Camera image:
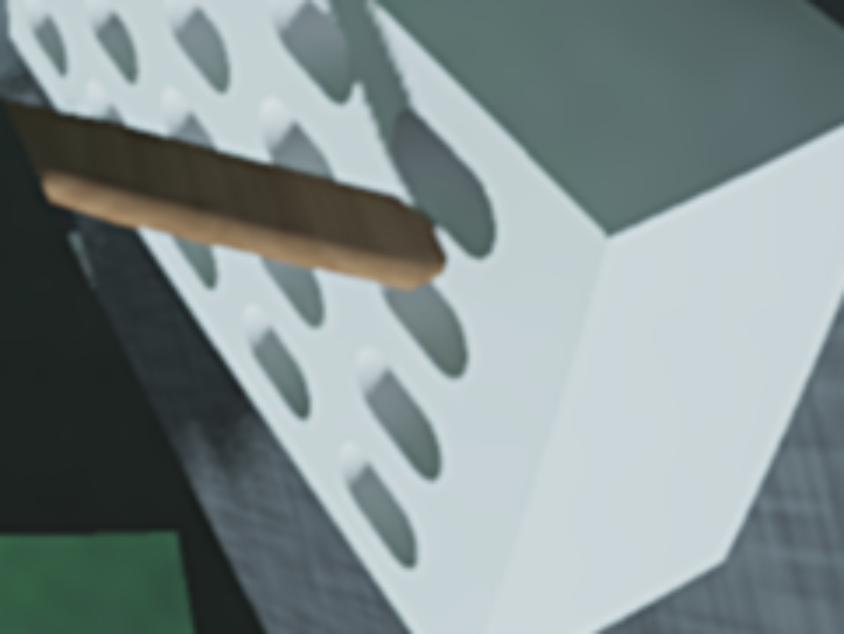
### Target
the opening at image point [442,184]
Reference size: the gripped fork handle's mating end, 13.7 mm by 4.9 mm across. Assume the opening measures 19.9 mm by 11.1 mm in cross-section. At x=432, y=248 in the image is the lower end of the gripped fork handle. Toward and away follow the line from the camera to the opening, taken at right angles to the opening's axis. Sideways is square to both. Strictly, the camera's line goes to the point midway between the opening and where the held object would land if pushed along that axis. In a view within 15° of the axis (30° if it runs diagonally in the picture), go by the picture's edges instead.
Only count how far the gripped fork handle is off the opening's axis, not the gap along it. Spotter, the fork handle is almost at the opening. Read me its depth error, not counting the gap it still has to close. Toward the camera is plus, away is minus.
-3.9 mm
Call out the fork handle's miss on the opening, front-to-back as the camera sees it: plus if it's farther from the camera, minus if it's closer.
+3.9 mm
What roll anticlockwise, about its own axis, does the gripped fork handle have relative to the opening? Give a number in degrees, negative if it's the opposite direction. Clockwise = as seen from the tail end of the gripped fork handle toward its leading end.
3
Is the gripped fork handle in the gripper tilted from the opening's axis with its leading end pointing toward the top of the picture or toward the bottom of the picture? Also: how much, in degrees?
down, 29°
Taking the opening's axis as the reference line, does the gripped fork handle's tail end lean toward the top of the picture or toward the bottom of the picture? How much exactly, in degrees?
up, 29°
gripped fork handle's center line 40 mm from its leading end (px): x=86, y=162
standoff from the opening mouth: 0.16 cm
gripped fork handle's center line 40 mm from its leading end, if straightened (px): x=83, y=374
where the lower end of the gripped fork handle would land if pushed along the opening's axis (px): x=445, y=243
